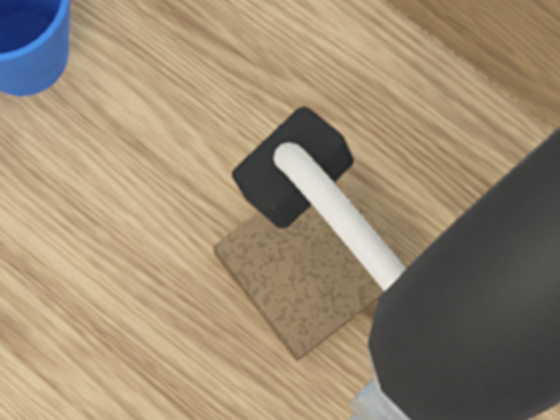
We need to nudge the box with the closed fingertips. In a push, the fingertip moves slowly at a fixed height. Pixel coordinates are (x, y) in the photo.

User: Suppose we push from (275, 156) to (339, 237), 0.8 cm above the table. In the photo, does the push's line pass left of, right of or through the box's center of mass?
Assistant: Right of it

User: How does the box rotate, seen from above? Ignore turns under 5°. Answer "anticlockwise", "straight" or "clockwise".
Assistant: clockwise
